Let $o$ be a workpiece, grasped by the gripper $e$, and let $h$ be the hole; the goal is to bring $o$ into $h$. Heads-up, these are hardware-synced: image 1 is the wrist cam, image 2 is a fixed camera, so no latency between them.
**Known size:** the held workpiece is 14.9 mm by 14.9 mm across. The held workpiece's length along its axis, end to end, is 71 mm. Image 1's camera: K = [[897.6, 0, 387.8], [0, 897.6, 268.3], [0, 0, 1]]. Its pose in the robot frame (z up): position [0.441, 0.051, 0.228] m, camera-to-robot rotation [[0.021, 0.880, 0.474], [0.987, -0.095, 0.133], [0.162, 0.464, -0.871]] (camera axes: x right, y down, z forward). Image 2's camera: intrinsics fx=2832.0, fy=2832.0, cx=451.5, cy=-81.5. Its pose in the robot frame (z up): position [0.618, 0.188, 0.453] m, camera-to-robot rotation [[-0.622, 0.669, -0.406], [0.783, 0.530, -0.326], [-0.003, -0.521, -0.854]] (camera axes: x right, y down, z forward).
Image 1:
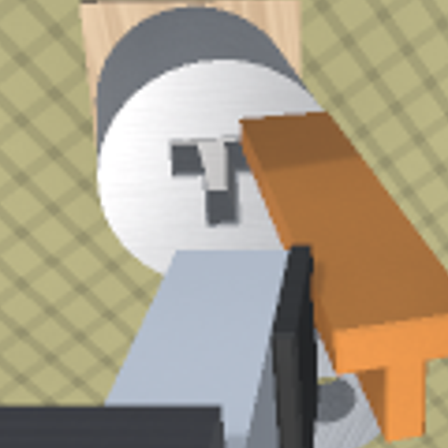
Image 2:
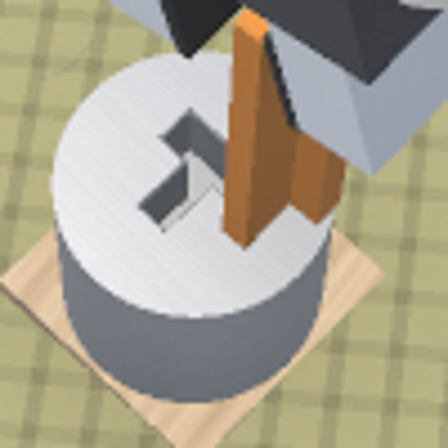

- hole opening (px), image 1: (221,182)
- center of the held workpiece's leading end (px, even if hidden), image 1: (286,156)
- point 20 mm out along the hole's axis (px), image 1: (237,232)
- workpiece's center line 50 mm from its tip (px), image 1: (358,292)
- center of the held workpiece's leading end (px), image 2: (267,205)
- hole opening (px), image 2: (190,181)
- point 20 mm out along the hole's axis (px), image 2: (191,128)
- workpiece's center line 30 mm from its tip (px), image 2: (275,123)
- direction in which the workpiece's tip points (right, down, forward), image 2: [-0.09, 0.46, 0.88]
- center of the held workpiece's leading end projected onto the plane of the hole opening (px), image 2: (267,209)
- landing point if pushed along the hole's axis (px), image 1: (284,153)
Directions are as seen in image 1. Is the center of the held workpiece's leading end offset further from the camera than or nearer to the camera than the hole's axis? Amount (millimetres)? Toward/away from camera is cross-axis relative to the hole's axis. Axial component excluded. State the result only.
nearer, 1 mm
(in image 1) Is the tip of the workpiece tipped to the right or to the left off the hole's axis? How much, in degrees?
0°
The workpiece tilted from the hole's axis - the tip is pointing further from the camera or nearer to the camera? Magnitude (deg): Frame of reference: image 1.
further, 1°
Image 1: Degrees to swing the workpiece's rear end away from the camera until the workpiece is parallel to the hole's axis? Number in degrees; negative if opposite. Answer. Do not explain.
1
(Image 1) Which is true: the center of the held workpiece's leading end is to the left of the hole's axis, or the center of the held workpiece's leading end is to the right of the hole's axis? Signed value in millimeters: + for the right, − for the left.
12
